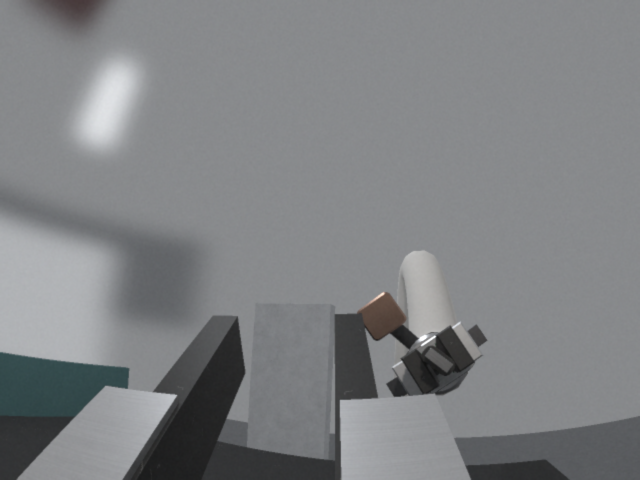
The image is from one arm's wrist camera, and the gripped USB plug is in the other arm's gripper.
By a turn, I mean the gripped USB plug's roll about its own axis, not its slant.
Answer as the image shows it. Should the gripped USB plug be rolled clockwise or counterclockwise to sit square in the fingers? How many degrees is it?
clockwise, 19.4°
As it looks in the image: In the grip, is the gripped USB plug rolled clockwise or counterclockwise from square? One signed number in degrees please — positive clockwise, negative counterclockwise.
-19.4
